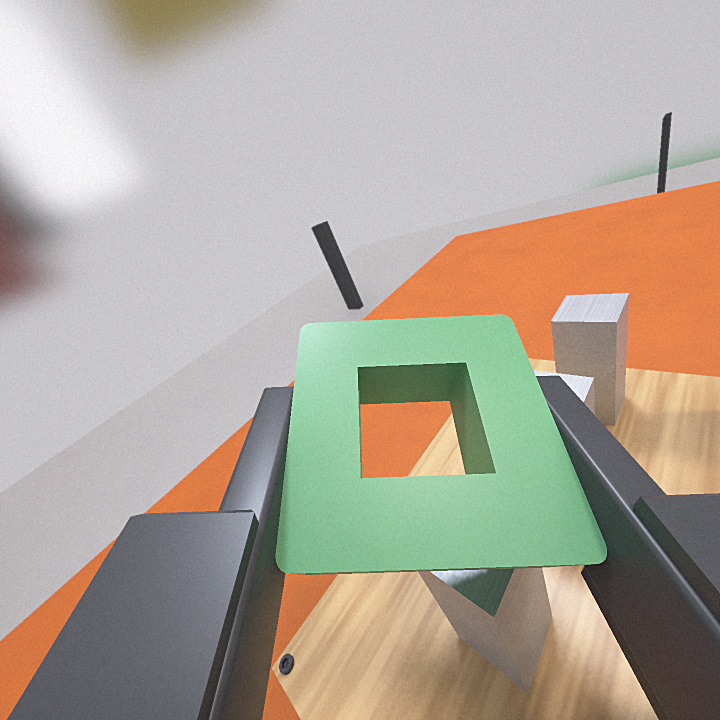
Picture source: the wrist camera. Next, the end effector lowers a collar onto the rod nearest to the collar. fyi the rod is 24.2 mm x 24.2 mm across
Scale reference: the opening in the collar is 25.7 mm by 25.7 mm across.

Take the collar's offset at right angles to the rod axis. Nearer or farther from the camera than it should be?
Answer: farther

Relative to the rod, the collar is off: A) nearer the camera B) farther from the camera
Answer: B

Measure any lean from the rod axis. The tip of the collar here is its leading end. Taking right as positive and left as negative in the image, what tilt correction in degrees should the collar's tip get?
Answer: 14.5°

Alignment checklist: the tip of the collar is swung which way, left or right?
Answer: left

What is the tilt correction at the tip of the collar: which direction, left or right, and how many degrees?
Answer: Right, 14.5°

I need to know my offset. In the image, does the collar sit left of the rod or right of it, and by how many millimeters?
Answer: Left of it, 4 mm

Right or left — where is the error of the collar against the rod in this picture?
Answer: Left

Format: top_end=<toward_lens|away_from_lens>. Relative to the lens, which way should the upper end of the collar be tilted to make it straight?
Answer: top_end=away_from_lens

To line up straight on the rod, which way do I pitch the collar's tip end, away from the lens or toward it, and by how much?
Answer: Toward the lens, 27.4°

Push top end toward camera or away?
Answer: away
